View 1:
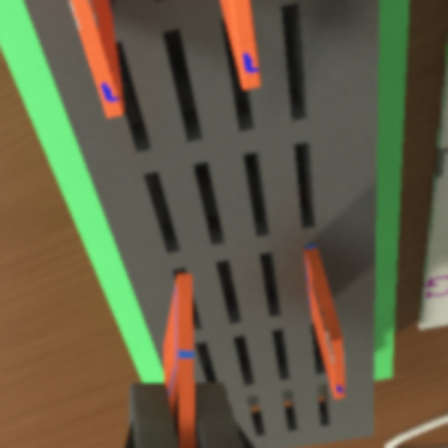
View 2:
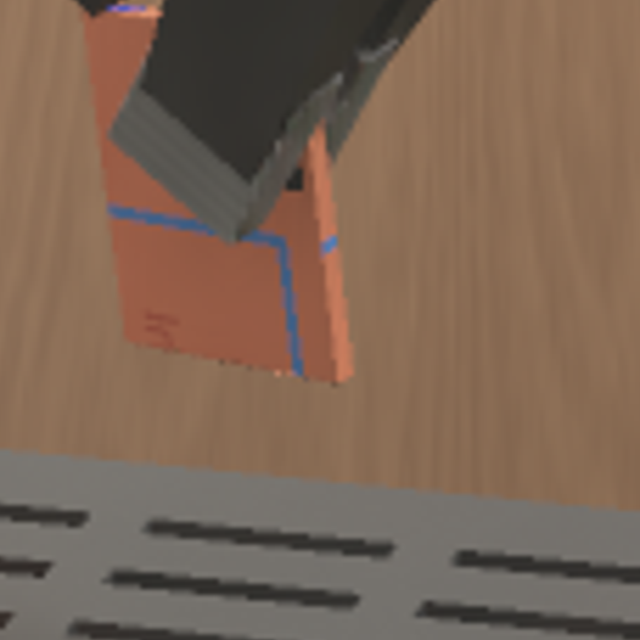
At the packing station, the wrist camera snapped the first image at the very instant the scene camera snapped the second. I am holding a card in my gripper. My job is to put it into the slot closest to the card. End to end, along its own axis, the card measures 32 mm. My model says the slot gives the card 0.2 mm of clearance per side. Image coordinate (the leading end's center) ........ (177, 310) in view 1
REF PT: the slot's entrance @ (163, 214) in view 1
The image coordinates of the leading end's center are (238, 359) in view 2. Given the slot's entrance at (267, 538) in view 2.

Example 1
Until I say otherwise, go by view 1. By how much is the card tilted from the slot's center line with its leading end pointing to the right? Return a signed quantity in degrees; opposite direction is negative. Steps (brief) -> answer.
Leading end at (177, 310)
20 mm back along its center line: (178, 435)
If it were straight, that would be at (195, 432)
The difference has a component of 18.0 px to the left
At about 6.92 px/mm, that's 18.0 / 6.92 = 2.6 mm
Its tail end leans asin(2.6 / 20) = 7° that way, so its leading end points to the right
Answer: 7
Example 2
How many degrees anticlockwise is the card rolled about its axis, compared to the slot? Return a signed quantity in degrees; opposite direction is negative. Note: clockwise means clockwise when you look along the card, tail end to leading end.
-14
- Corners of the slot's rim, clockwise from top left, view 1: (143, 174), (158, 171), (180, 251), (167, 253)
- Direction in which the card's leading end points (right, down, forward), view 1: [0.06, -0.77, 0.63]
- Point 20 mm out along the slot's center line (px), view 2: (235, 348)
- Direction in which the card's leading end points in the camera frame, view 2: [0.08, 0.94, 0.34]
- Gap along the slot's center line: 18.8 mm
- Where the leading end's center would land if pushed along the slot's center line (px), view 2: (268, 538)
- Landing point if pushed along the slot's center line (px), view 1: (162, 214)
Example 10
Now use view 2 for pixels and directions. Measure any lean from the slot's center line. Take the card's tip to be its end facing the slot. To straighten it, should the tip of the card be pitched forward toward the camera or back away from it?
The tip should be pitched back away from the camera.
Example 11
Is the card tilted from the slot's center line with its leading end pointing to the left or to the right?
Left
